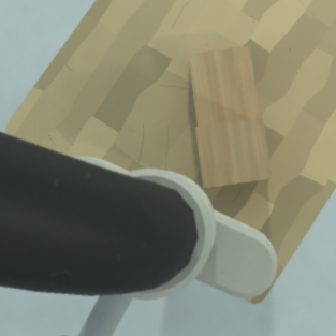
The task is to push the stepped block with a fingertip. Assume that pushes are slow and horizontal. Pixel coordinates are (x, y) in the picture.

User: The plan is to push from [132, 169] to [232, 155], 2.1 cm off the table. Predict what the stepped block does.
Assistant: It slides, and turns counterclockwise by about 30° (seen from above).

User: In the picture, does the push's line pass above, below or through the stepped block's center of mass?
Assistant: Below it

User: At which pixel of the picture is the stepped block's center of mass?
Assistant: [230, 134]

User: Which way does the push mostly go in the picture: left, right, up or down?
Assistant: right
